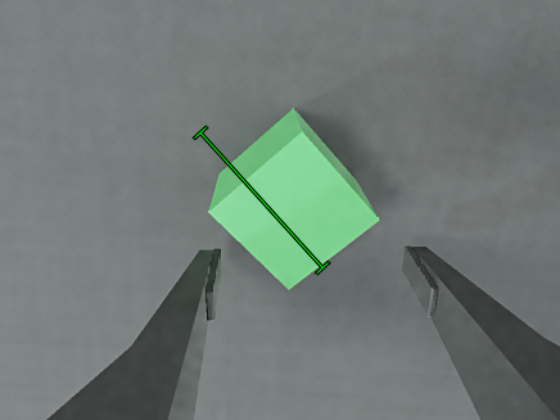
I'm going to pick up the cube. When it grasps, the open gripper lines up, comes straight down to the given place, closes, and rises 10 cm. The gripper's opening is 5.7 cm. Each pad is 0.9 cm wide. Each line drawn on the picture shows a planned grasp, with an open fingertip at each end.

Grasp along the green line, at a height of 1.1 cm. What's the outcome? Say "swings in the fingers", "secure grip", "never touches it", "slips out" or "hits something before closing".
secure grip
